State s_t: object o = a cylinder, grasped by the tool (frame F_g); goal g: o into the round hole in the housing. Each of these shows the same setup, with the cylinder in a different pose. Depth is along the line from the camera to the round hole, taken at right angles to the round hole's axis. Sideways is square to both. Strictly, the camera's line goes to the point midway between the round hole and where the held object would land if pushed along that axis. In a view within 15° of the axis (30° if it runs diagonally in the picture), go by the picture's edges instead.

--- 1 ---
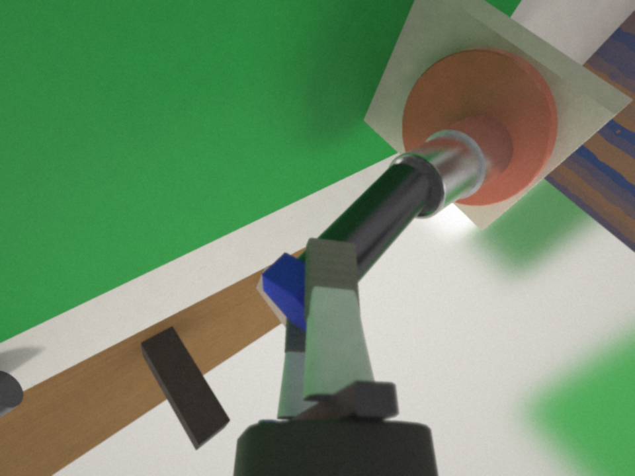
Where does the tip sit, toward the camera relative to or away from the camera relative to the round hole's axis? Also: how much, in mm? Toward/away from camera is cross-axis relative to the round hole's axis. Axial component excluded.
toward, 1 mm
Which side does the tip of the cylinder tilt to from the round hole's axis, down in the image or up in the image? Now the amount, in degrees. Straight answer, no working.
up, 13°
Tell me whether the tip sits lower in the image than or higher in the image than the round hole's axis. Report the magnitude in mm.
higher, 2 mm
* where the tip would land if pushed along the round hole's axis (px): [412, 183]
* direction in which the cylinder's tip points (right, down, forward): [0.65, -0.64, 0.41]

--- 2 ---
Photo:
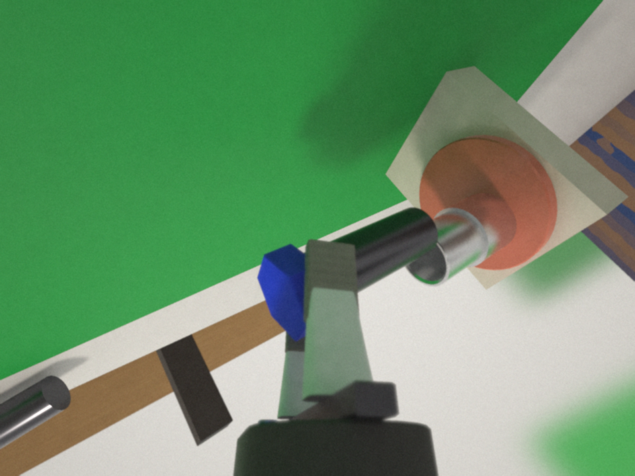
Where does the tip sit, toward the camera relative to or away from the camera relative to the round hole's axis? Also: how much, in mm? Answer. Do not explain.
toward, 16 mm
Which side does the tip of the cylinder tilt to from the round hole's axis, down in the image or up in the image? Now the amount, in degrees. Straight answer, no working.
down, 1°
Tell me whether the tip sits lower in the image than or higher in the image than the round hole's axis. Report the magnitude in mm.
higher, 13 mm
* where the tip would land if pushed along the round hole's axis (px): [428, 224]
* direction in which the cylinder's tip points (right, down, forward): [0.79, -0.33, 0.52]
